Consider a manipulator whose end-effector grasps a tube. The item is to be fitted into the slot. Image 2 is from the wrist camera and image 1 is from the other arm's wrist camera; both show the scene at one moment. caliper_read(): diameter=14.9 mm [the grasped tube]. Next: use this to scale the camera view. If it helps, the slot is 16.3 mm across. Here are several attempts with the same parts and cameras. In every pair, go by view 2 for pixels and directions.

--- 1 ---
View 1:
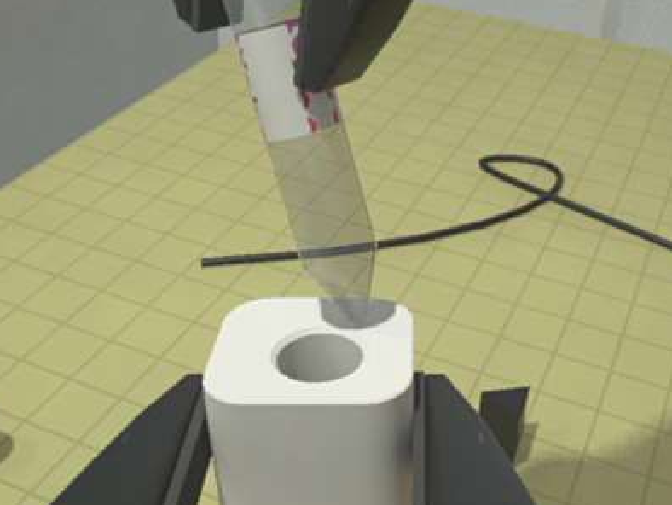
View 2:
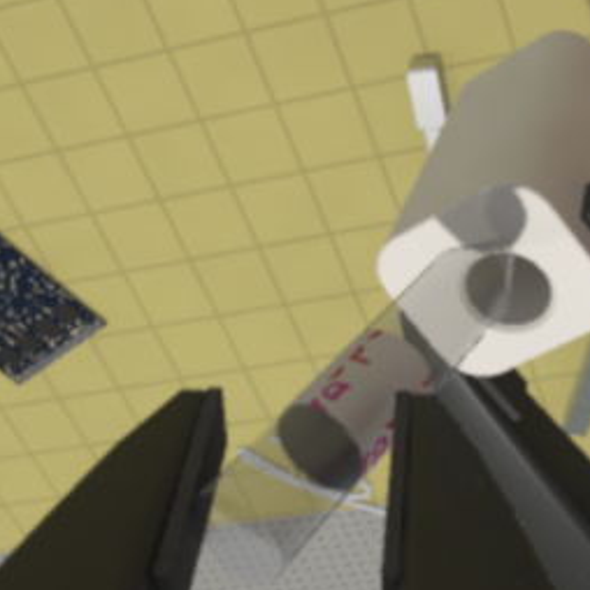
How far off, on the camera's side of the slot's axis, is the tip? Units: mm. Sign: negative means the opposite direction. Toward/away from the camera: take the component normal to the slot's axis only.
10.7
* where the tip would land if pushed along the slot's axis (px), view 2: (506, 241)

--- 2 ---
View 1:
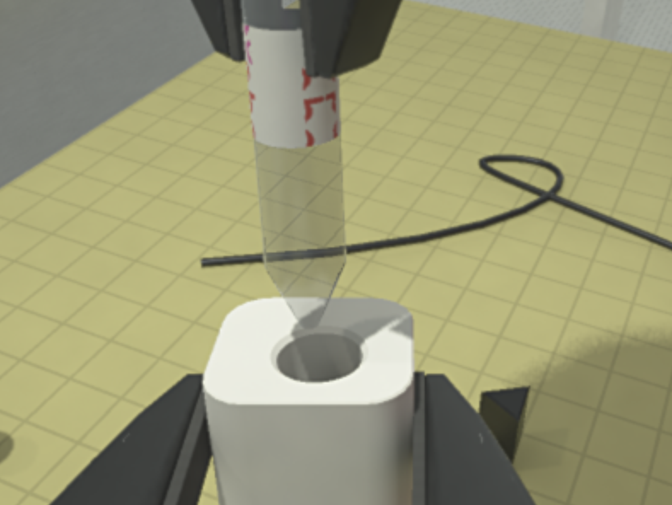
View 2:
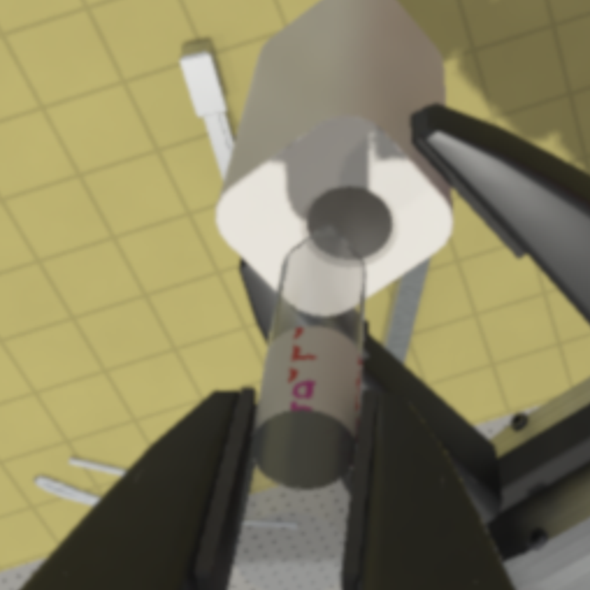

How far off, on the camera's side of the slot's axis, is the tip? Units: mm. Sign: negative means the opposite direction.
0.9
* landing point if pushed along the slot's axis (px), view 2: (329, 220)

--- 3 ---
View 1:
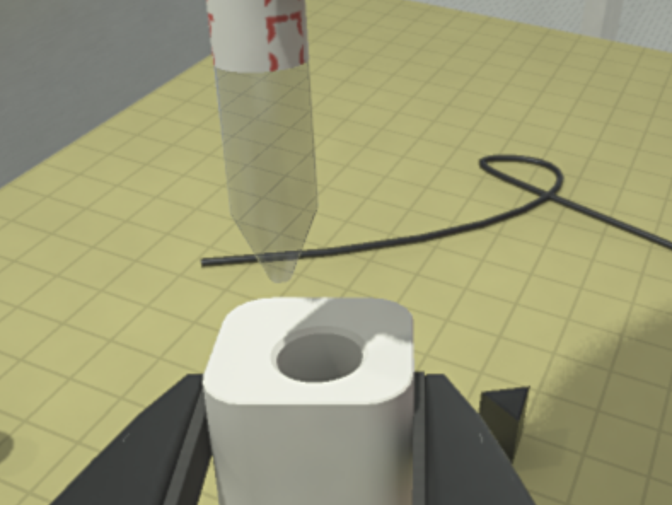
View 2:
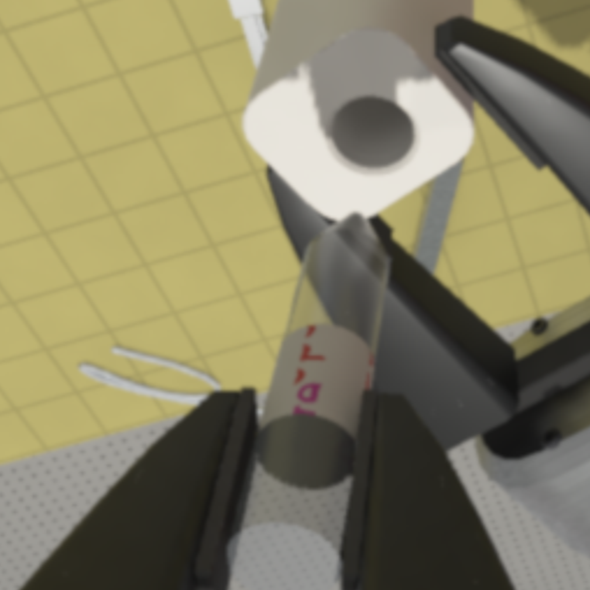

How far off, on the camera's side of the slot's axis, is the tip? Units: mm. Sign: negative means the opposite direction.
-6.7
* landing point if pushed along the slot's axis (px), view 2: (363, 164)

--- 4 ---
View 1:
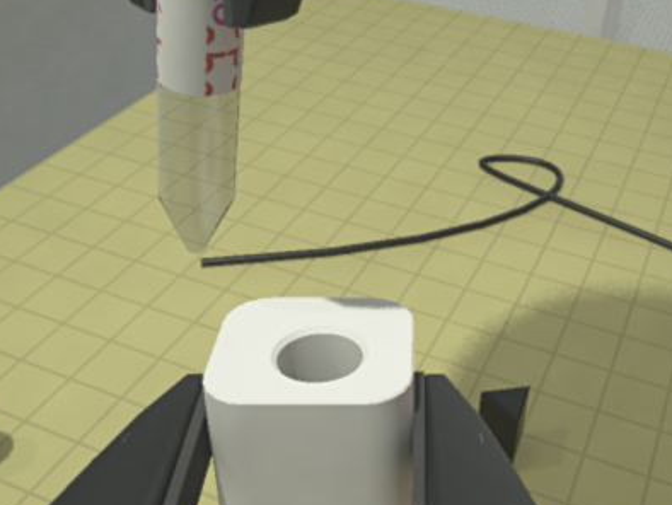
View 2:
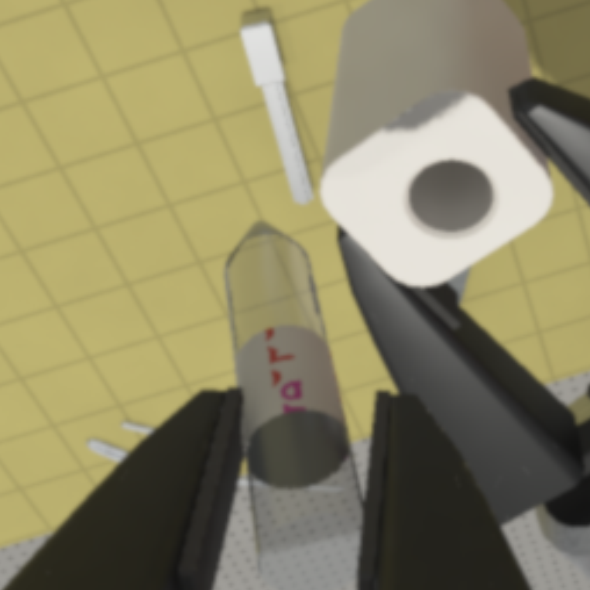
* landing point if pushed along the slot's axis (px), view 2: (267, 197)

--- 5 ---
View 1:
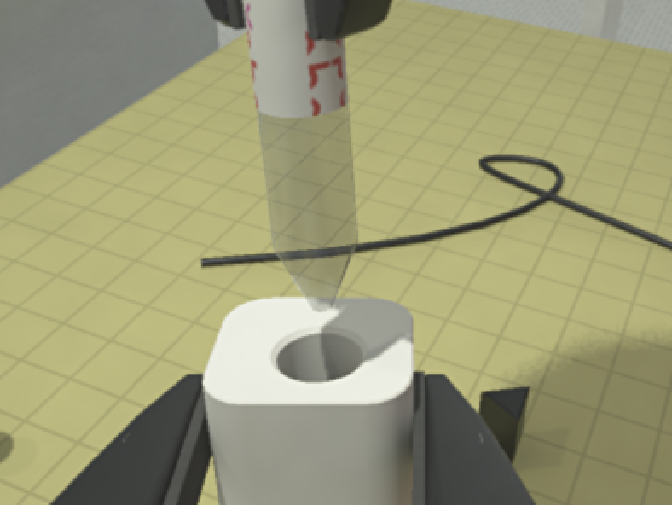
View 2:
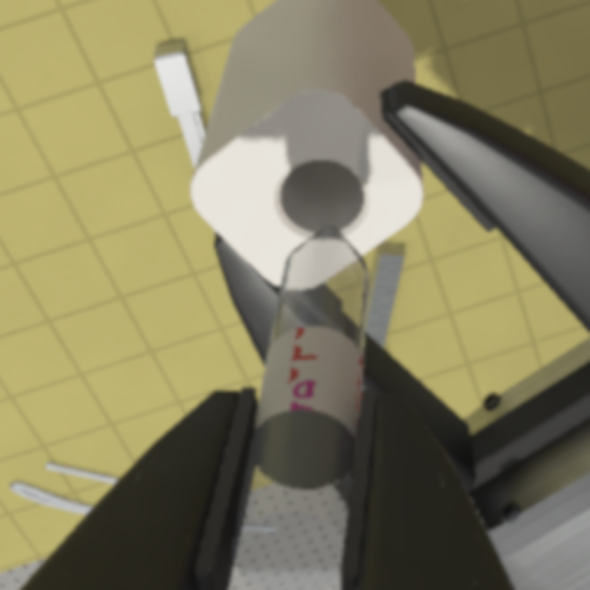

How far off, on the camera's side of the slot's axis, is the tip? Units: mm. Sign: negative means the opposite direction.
-0.5
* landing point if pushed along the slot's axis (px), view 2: (333, 203)
